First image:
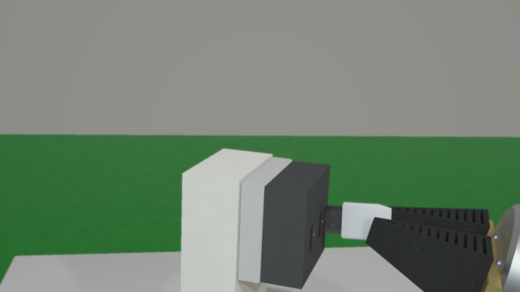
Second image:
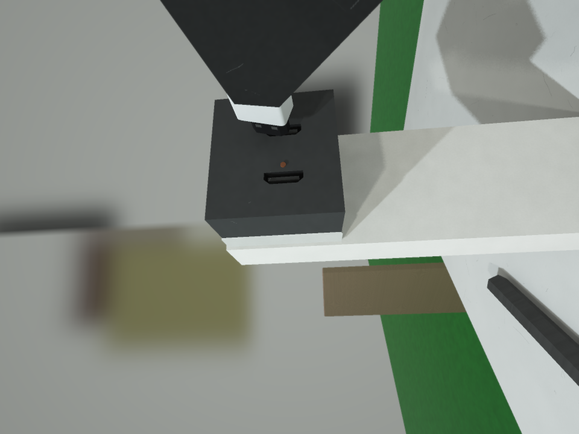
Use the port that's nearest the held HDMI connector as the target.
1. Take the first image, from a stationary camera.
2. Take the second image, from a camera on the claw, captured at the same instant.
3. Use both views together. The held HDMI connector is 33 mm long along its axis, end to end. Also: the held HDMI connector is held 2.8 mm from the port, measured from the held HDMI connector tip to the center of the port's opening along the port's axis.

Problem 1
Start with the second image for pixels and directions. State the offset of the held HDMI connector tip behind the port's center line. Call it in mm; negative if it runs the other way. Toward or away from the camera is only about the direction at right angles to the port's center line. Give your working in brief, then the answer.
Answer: The second image: tip at [270, 130], port at [282, 130]
The first image: tip at [325, 219], port at [319, 224]
Let g be the gap along the axis, d the offset away from the second image's camera, and s the offset to the right in the second image
s ≈ -4.3 mm
In the second image it looks 0.9 mm out along the axis: 0.61 g + 0.79 d + 0.02 s = 0.9
In the first image it looks 2.2 mm out along the axis: 0.98 g + 0.15 d + 0.09 s = 2.2
Solving: g = 2.8 mm, d = -0.9 mm
So: -0.9
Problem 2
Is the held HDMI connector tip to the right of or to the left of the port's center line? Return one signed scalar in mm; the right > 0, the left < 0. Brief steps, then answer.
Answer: Tip at [270, 130], port at [282, 130]
Gap along the axis ≈ 2.8 mm
Pushed straight in, it lands at [272, 134]
Its miss has a component of 11.2 px to the left
Scale that way ≈ 2.63 px/mm
Offset = 11.2 / 2.63 = 4.3 mm
So: -4.3
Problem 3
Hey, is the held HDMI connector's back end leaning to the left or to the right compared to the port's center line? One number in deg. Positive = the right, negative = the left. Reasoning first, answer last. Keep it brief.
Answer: Tip at [270, 130]
10 mm back along its center line: [264, 110]
If it were straight, that would be at [266, 111]
The difference has a component of 1.5 px to the left
At about 2.92 px/mm, that's 1.5 / 2.92 = 0.5 mm
Its back end leans asin(0.5 / 10) = 3° that way, so its tip points to the right
So: -3
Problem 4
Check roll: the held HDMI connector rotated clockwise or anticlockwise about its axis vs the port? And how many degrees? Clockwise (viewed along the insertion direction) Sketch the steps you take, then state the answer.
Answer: Across its tip, its midline runs from [253, 127] to [288, 132]
Matched to the port, that would run from [252, 132] to [289, 127]
So it's rolled about 19° clockwise
So: clockwise, 19°
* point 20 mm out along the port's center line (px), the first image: [358, 230]
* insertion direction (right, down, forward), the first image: [-0.95, -0.11, 0.28]
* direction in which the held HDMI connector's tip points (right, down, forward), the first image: [-0.97, -0.03, 0.24]
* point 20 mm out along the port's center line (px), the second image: [275, 91]
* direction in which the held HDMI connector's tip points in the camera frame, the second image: [0.16, 0.42, 0.89]
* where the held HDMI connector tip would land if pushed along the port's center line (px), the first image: [319, 218]
